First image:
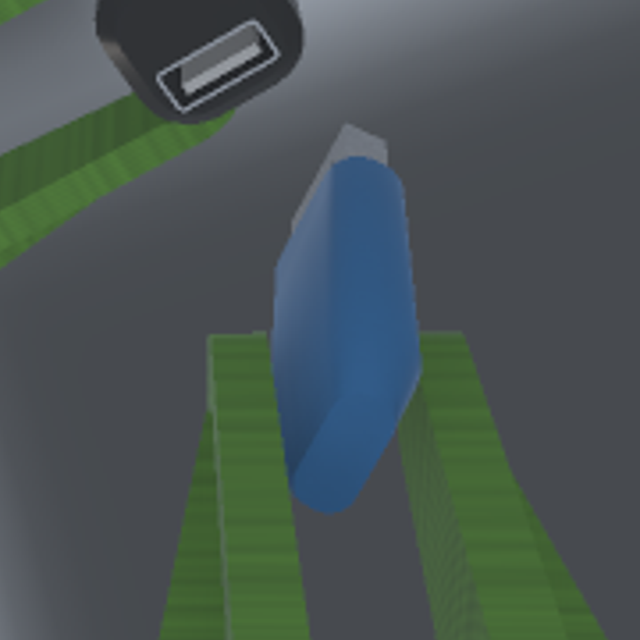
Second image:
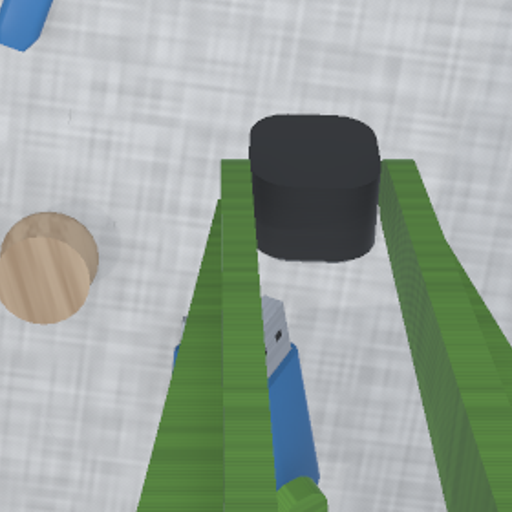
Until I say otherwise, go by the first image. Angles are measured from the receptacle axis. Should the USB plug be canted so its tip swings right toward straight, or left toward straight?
Left
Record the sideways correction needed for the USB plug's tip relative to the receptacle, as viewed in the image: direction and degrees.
Left, 4°
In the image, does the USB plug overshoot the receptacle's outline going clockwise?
No.
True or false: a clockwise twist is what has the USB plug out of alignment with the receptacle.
False
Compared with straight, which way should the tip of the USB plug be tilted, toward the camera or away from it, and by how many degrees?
Toward the camera, 9°
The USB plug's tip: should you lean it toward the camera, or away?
toward
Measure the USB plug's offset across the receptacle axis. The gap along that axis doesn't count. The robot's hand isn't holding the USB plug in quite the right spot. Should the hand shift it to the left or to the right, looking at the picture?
It should shift it to the left.
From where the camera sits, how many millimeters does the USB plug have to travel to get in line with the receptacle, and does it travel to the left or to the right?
10.4 mm, to the left
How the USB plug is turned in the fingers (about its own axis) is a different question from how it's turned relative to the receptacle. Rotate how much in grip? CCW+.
+25°
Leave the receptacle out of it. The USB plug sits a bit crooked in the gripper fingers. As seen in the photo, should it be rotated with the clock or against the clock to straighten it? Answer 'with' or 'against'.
against
